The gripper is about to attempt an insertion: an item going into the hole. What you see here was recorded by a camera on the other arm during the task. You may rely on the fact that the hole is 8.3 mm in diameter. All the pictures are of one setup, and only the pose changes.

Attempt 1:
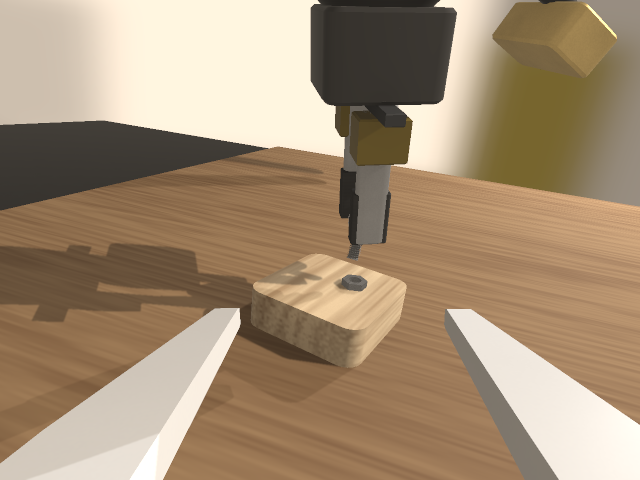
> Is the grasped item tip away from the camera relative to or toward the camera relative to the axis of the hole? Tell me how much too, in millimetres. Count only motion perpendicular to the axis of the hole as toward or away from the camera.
Away, 2.1 mm
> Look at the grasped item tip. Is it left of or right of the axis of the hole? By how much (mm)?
Left, 3.8 mm
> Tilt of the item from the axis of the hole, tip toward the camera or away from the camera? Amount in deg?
Toward, 17.0°
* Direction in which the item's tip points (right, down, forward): [-0.27, 0.96, 0.07]

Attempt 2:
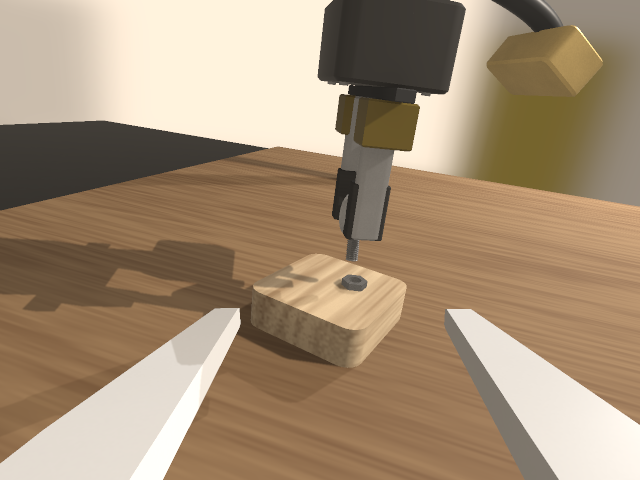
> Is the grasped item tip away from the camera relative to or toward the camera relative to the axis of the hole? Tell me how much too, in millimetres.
Toward, 1.4 mm
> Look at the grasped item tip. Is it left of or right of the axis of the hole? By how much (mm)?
Left, 4.1 mm
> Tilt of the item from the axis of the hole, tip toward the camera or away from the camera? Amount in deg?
Toward, 9.5°
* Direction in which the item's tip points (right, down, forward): [-0.08, 0.98, 0.18]

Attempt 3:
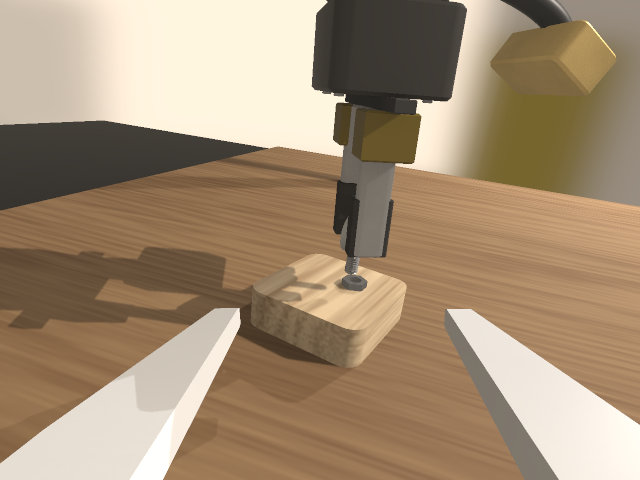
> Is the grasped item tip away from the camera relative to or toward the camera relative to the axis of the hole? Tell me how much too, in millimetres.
Toward, 9.1 mm
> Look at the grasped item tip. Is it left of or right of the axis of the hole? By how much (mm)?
Left, 3.4 mm
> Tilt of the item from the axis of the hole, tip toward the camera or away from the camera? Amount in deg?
Away, 4.4°
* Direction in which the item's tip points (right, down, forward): [-0.13, 0.90, 0.42]

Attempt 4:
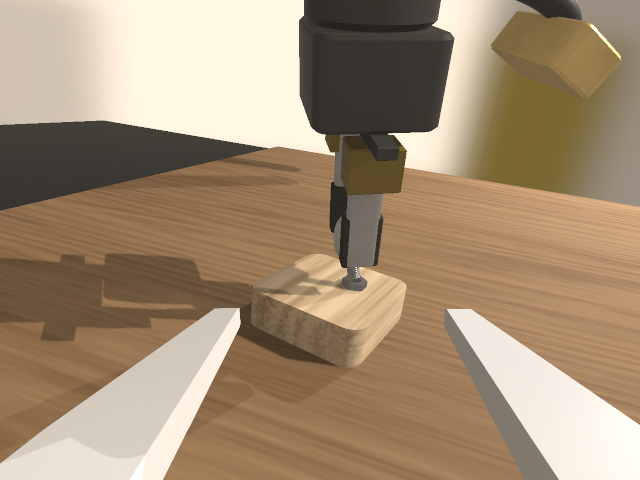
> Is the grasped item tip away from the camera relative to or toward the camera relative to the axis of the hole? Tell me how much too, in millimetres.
Toward, 2.6 mm
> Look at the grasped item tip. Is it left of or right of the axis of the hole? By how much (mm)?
Left, 1.0 mm
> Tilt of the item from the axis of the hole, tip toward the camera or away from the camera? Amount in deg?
Toward, 0.2°
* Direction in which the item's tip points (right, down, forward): [0.08, 0.95, 0.31]

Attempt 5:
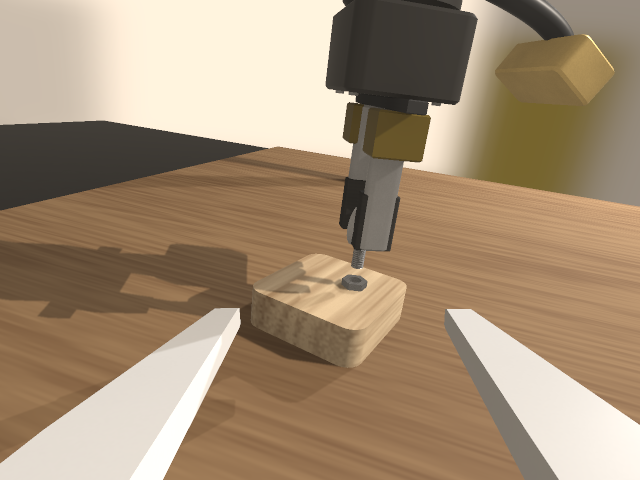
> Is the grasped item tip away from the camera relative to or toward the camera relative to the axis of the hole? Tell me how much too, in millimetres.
0.0 mm
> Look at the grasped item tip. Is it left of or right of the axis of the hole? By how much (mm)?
0.0 mm
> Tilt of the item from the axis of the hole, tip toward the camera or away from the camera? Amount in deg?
0.0°
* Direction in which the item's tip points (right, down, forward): [-0.12, 0.93, 0.34]

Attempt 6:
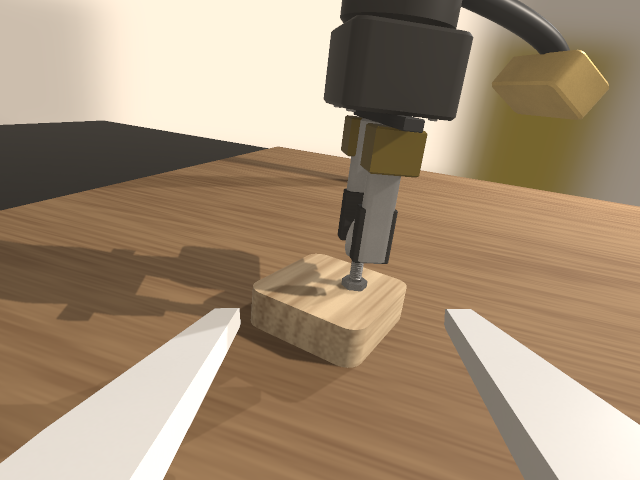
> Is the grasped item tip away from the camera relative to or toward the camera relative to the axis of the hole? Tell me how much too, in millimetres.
0.0 mm
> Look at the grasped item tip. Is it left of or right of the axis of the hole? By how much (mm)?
0.0 mm
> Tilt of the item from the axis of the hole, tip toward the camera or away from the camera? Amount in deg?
Away, 0.3°
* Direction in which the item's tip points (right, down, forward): [-0.12, 0.93, 0.35]

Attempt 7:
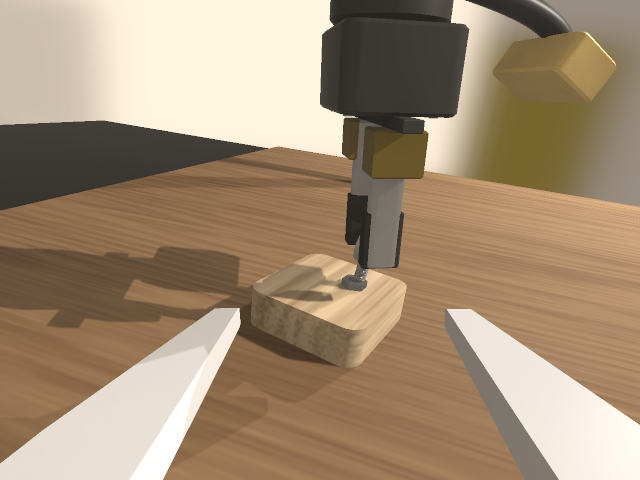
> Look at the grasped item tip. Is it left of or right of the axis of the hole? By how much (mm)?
Right, 2.8 mm
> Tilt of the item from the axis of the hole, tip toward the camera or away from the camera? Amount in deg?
Away, 8.4°
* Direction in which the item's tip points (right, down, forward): [-0.20, 0.85, 0.48]

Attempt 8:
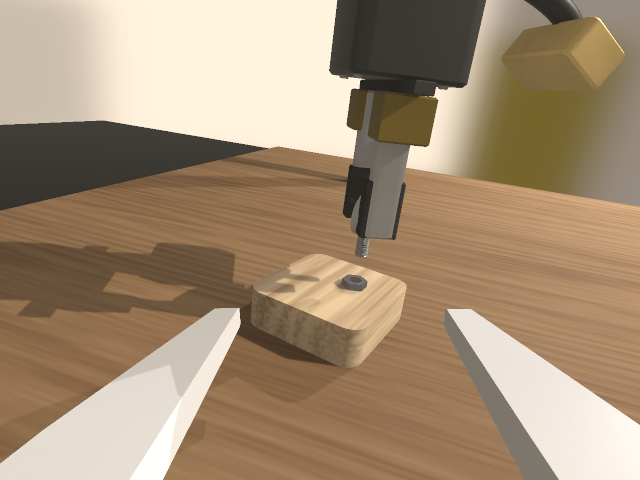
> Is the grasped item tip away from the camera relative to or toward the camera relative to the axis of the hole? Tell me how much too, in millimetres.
Away, 0.4 mm
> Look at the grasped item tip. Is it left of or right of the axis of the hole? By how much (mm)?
Right, 1.3 mm
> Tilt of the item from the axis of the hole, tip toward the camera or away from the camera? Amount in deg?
Away, 5.1°
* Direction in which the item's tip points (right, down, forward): [-0.11, 0.90, 0.43]
